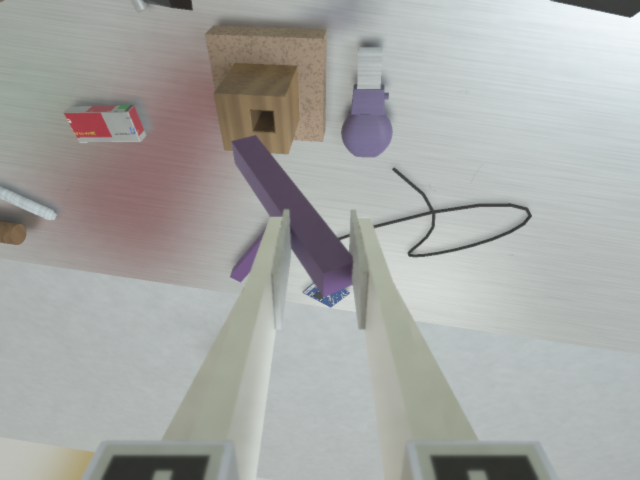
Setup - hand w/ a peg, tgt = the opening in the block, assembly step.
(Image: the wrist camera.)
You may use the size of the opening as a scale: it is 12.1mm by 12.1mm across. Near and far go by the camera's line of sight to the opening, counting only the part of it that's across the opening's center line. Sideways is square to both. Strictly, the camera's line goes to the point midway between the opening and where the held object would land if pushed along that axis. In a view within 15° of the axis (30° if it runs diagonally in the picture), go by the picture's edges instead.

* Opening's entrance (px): (262, 121)
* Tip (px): (245, 149)
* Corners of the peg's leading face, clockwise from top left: (231, 141), (255, 134), (258, 157), (234, 163)
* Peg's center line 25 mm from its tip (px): (265, 177)
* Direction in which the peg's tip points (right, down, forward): [-0.46, -0.62, 0.63]
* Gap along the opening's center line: 31.1 mm
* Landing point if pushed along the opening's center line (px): (259, 117)

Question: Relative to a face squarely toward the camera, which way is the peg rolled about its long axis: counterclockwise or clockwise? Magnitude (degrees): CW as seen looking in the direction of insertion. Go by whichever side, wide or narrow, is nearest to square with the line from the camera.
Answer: 24° clockwise

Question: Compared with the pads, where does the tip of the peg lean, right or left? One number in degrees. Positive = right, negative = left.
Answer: -28

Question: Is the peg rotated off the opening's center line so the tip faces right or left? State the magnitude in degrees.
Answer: 30° left

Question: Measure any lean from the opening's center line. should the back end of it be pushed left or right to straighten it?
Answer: left
